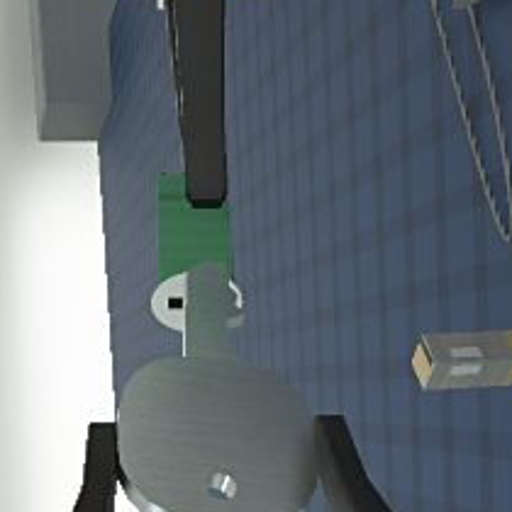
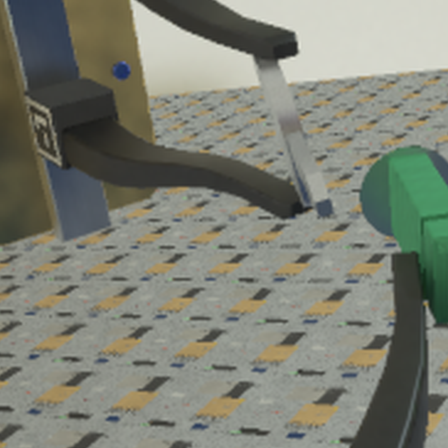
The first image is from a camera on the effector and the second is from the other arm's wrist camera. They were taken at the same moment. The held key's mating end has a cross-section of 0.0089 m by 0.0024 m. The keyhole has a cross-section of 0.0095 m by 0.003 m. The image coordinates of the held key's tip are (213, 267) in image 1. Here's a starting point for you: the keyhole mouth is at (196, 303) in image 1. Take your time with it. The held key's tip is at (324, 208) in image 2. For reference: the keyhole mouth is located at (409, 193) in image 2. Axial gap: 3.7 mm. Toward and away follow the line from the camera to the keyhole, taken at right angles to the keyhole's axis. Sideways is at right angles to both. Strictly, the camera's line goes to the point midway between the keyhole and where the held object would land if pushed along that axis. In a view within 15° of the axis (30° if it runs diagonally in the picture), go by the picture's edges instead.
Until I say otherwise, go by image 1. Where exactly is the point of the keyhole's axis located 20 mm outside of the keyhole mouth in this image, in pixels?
(201, 401)
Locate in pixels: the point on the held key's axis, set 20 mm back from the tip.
(215, 367)
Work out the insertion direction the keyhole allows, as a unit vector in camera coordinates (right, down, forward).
[-0.04, -0.85, 0.52]
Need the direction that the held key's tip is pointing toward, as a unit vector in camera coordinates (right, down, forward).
[0.00, -0.82, 0.57]
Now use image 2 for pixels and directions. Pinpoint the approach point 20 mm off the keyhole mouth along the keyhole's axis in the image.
(383, 146)
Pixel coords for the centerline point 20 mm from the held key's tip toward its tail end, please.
(300, 157)
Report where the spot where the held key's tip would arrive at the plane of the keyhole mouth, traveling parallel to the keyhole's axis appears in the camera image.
(328, 218)
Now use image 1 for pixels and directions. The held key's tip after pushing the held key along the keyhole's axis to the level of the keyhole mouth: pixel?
(212, 249)
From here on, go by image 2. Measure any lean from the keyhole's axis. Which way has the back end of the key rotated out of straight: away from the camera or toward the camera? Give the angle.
Toward the camera, 2.9°
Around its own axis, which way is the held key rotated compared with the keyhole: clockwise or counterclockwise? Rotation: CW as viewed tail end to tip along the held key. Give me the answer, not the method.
Clockwise
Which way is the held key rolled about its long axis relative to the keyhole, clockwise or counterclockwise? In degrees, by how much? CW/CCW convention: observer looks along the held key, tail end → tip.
Clockwise, 10.8°
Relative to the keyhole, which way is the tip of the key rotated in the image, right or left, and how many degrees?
Right, 2.3 degrees
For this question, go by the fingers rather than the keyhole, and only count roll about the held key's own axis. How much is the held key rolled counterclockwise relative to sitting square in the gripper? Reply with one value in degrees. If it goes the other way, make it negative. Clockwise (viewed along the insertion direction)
-10.8
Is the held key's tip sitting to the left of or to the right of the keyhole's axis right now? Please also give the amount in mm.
Left, 12 mm
